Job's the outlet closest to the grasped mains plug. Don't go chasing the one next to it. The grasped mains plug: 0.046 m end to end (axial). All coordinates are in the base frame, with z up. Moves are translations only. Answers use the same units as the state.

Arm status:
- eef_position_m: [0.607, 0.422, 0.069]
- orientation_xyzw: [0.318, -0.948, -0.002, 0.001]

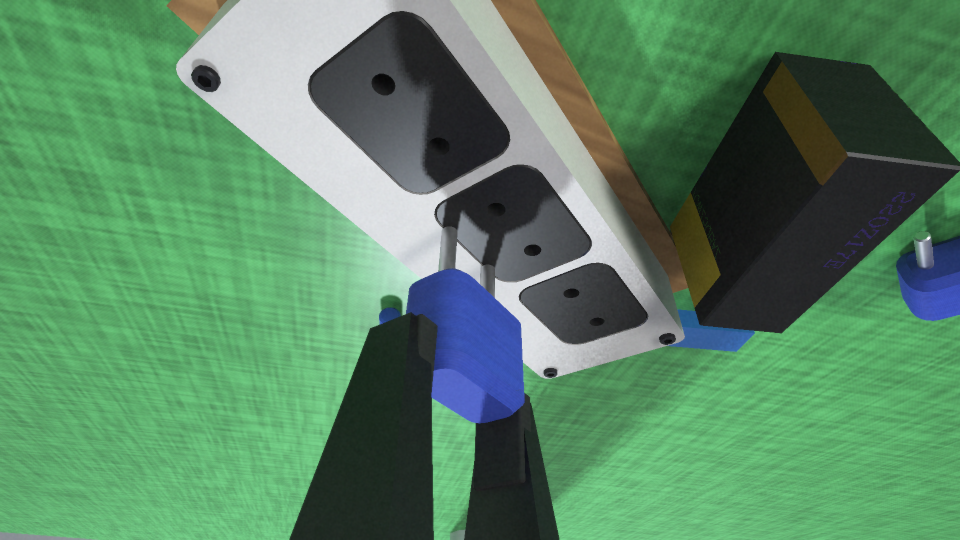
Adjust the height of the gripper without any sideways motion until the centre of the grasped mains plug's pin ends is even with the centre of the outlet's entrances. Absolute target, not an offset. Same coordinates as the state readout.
[0.607, 0.422, 0.069]

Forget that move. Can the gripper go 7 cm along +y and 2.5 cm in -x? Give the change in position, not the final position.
[-0.025, 0.070, 0.000]

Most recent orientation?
[0.318, -0.948, -0.002, 0.001]
